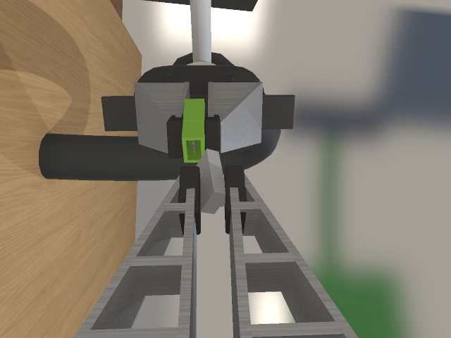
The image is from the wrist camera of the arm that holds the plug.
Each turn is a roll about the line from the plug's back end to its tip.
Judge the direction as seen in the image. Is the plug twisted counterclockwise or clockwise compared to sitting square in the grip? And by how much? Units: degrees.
Clockwise, 26°
